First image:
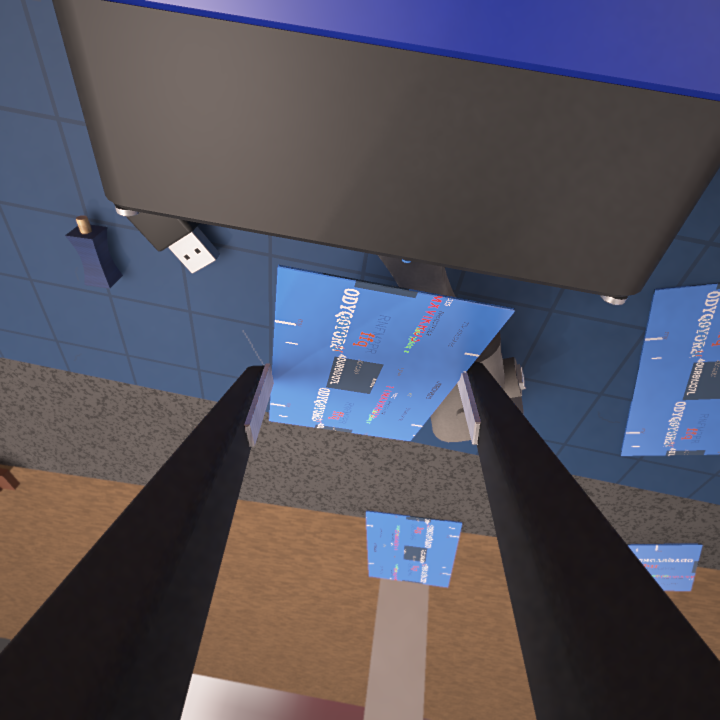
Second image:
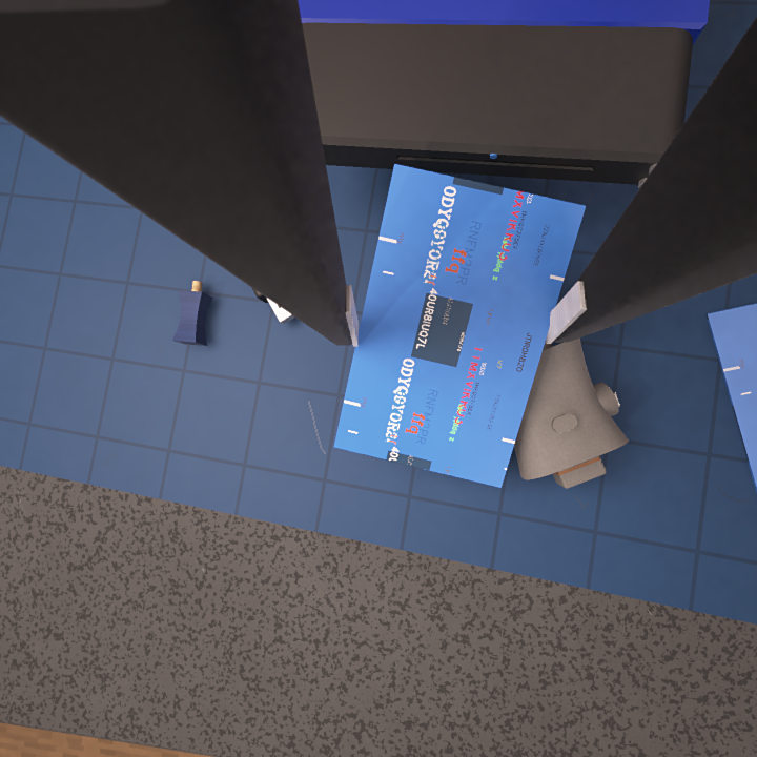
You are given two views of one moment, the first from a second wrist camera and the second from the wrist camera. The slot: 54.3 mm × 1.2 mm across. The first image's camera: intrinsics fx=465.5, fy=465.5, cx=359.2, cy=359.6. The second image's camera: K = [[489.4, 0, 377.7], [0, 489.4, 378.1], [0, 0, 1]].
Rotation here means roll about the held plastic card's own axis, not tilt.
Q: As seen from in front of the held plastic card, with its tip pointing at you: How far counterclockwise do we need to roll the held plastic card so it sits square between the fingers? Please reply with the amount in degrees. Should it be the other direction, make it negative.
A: 4

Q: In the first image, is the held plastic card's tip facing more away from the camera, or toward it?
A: Toward
